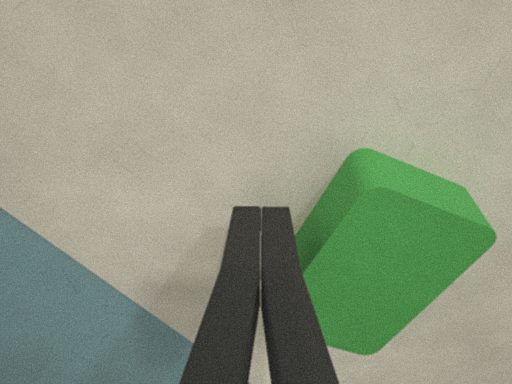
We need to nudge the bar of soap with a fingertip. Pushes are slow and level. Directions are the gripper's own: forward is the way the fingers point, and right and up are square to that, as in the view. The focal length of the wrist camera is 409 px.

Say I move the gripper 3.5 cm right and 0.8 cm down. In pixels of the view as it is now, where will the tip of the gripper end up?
(353, 244)

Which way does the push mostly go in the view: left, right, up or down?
right

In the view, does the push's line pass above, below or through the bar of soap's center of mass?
Above it

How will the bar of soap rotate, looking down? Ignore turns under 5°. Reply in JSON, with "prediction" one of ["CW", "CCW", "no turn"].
{"prediction": "CW"}
